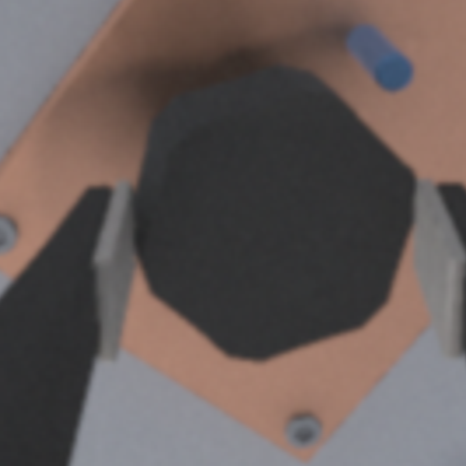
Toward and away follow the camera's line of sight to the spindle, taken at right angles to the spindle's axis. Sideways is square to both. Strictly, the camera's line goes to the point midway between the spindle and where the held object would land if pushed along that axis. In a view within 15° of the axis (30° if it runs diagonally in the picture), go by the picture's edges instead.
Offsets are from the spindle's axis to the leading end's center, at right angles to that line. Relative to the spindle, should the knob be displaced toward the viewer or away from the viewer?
Toward the viewer
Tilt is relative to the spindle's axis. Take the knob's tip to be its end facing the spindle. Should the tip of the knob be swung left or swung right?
It should be swung right.
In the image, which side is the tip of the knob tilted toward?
Left
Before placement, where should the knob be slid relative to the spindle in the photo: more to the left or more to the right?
It should be slid more to the right.
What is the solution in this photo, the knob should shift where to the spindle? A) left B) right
B
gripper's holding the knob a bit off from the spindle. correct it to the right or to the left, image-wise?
to the right
